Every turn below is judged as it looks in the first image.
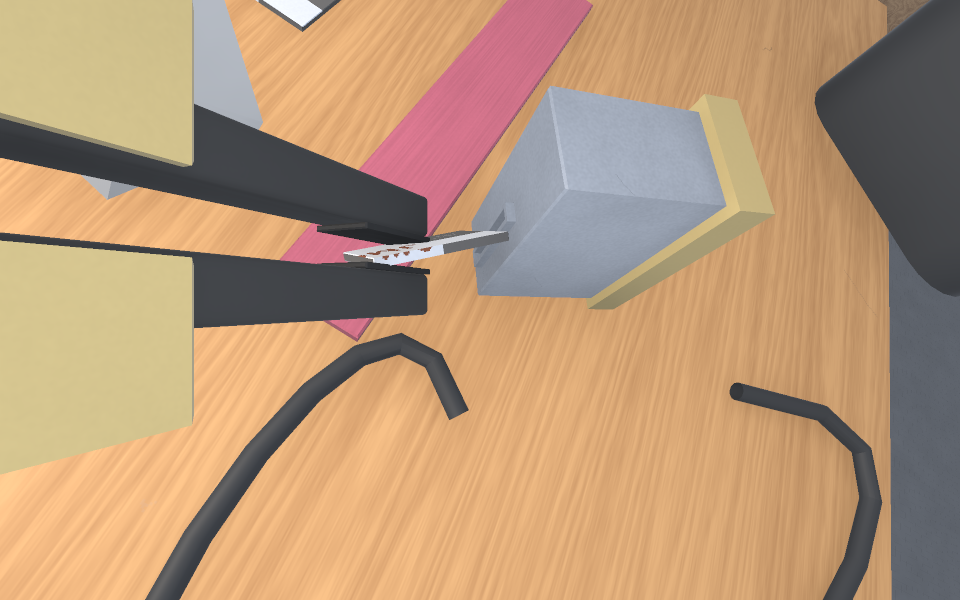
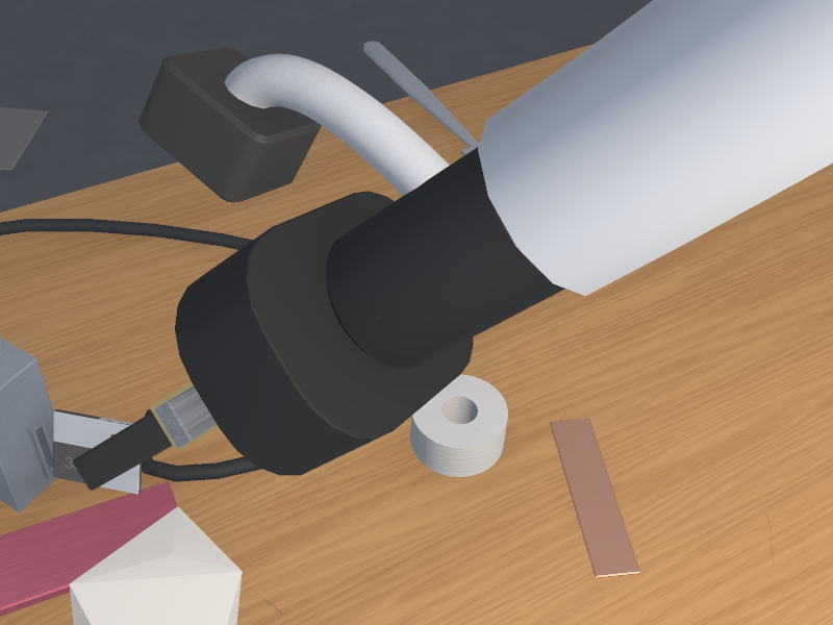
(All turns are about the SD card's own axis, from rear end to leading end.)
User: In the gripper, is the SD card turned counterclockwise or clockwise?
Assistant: Clockwise
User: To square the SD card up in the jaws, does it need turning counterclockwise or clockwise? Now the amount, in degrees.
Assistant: 8° counterclockwise
